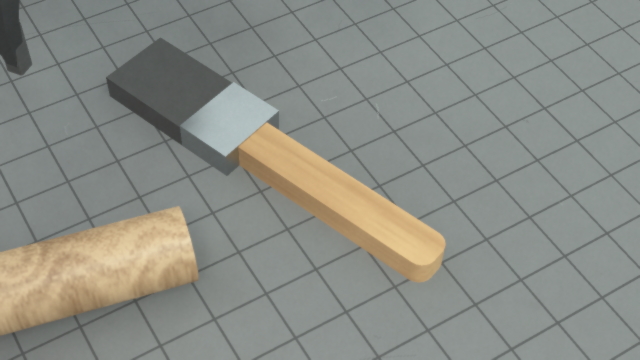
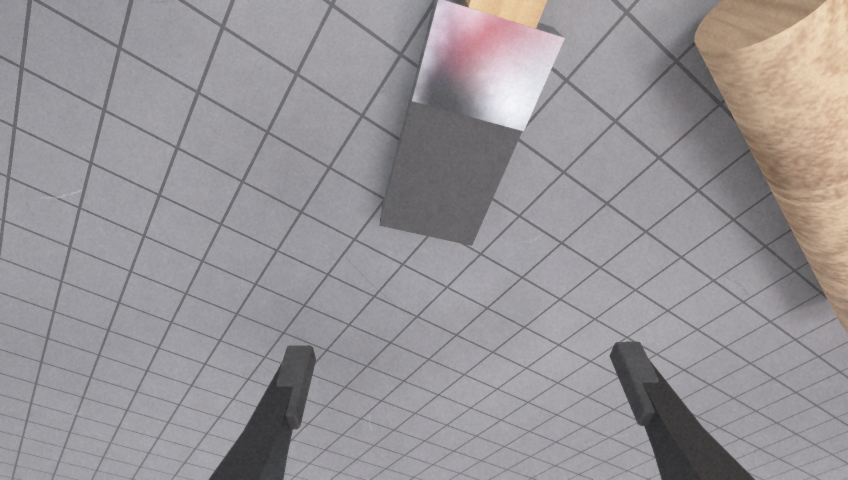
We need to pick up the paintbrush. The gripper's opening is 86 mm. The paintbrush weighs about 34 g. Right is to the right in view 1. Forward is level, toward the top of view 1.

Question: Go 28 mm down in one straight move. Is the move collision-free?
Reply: Yes.
